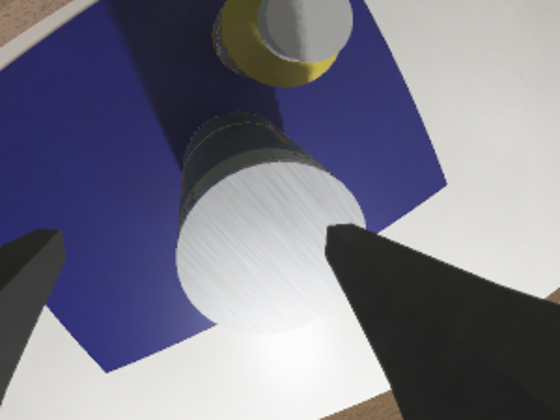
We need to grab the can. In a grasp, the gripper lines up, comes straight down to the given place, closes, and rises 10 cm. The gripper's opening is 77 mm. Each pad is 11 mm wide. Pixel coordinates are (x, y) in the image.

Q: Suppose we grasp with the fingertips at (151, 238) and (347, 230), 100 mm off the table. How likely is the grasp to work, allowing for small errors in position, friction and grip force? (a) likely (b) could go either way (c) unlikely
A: b
